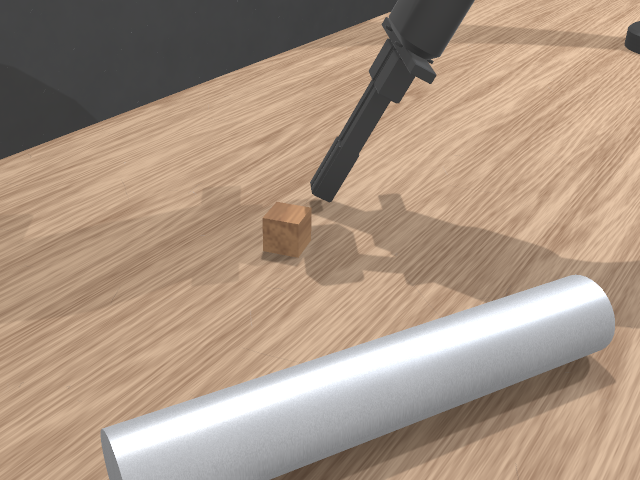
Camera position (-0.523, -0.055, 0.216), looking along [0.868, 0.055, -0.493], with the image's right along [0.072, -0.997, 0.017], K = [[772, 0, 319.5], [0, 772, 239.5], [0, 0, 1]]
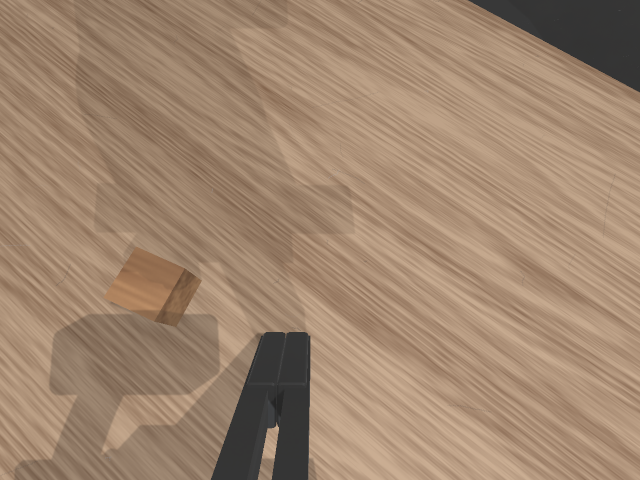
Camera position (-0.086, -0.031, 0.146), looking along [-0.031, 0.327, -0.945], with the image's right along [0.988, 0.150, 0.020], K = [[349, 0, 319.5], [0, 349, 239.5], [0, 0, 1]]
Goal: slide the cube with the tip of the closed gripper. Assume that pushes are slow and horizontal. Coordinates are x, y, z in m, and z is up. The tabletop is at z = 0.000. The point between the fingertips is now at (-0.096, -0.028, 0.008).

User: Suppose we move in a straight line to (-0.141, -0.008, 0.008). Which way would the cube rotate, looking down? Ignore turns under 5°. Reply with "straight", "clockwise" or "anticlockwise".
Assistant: anticlockwise
